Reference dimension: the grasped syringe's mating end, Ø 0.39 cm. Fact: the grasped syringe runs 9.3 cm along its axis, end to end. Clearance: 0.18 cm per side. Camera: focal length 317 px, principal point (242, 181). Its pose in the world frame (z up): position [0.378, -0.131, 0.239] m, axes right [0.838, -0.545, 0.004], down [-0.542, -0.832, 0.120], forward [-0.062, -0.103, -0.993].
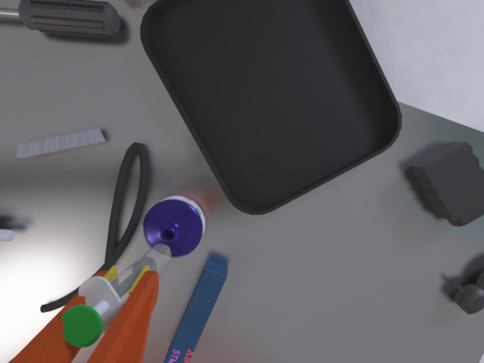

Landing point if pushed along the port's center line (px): (171, 242)
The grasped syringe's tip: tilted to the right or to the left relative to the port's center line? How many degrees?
Right, 5°
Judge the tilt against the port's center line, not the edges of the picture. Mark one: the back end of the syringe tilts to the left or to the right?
left
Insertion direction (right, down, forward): [0.00, -0.12, 0.99]
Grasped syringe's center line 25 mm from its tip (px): (152, 261)
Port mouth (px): (167, 235)
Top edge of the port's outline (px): (167, 229)
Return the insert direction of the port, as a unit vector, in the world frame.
[0.00, 0.00, -1.00]
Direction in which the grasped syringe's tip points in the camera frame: [0.08, -0.08, 0.99]
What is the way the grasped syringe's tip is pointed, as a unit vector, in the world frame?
[0.05, -0.08, -1.00]
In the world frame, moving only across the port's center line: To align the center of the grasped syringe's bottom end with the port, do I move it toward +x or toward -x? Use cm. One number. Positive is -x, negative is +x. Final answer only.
-0.12
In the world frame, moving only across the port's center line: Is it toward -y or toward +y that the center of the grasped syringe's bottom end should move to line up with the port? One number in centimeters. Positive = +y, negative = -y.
+0.54
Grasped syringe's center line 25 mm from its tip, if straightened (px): (156, 263)
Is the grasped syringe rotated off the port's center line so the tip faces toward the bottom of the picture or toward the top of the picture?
Down
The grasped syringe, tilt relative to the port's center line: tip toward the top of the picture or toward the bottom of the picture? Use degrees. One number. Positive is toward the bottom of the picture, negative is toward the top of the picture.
+2
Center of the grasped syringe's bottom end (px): (167, 248)
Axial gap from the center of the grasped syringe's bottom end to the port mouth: 1.12 cm
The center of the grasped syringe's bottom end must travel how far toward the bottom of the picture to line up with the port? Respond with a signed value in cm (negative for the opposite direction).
-0.51
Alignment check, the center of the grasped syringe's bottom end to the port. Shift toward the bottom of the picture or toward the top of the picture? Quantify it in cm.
Up, 0.51 cm
